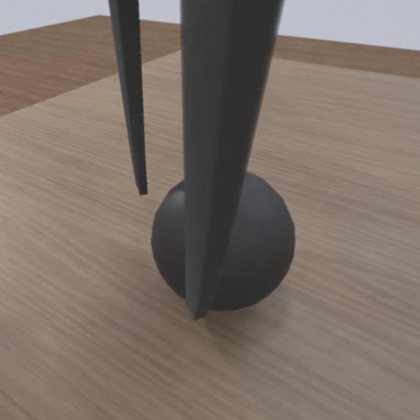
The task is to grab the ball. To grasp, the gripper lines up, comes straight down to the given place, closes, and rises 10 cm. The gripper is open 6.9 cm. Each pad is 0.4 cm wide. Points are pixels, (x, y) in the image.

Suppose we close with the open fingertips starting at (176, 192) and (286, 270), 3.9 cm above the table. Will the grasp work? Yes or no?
Yes
